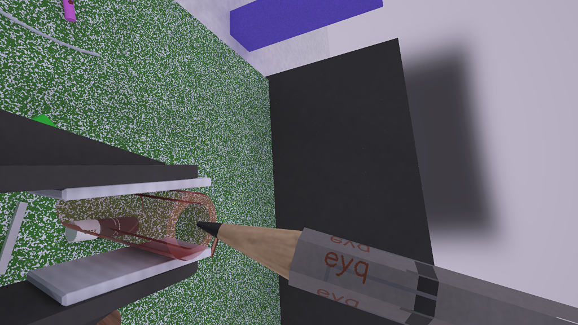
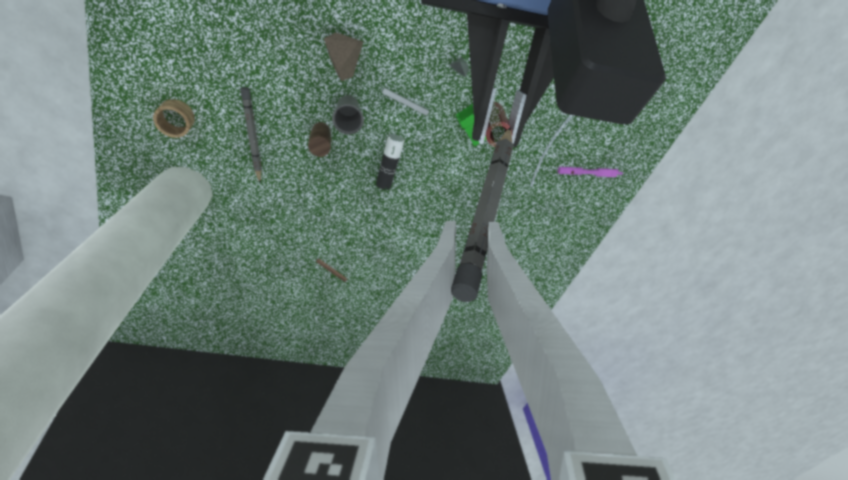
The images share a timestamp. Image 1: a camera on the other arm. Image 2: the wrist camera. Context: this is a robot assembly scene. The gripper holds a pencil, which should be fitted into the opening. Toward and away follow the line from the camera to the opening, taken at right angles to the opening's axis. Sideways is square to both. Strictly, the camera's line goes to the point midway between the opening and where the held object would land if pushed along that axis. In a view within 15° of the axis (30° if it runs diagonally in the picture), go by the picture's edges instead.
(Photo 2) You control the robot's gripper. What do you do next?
Tilt the pencil's rear end 17° right and 6° toward the camera, pivoting on its leading end. Shift the pencil 7 mm left and 5 mm away from the camera. Then guide it straight in.
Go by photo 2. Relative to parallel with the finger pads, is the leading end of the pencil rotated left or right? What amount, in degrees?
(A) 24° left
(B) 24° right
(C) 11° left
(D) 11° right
D
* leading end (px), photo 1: (198, 223)
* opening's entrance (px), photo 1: (193, 225)
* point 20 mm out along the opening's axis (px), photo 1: (269, 241)
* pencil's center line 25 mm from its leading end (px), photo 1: (326, 264)
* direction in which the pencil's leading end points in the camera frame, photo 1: [-0.95, -0.23, 0.22]
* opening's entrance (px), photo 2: (499, 134)
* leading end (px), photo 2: (509, 127)
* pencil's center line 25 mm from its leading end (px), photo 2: (503, 152)
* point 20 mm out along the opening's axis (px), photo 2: (502, 147)
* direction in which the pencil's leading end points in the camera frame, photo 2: [0.27, -0.68, 0.69]
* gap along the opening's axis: 9 mm
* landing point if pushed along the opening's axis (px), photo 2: (508, 123)
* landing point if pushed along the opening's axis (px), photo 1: (166, 217)
